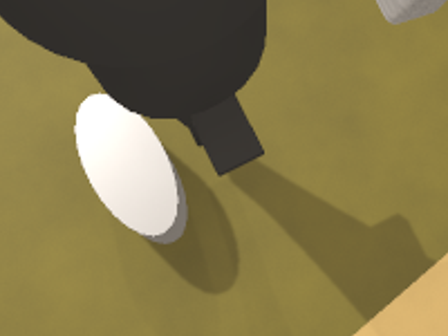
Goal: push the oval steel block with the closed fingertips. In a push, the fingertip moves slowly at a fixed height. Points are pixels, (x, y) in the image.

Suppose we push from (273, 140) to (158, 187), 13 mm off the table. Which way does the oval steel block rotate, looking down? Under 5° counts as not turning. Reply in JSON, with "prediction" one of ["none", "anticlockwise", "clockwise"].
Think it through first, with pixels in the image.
In the image, it goes mostly left.
The center of mass is at (134, 172). Projected to the push's height, it's at (137, 175).
The push's line passes below the center of mass.
Pushing left, below the center of mass, turns it clockwise.
Answer: {"prediction": "clockwise"}
